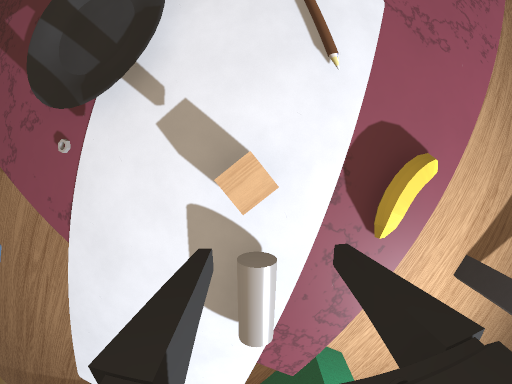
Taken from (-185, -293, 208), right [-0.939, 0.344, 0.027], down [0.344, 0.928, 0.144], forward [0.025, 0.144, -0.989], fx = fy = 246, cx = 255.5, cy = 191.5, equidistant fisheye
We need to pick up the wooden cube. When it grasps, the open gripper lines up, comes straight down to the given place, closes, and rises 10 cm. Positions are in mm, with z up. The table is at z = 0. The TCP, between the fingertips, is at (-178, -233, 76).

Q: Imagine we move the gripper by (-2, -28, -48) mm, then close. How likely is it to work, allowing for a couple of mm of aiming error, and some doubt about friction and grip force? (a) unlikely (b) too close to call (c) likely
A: a

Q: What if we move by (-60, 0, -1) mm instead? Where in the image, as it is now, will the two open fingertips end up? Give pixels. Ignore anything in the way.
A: (310, 224) and (411, 217)

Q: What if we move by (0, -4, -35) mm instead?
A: (218, 234) and (317, 231)
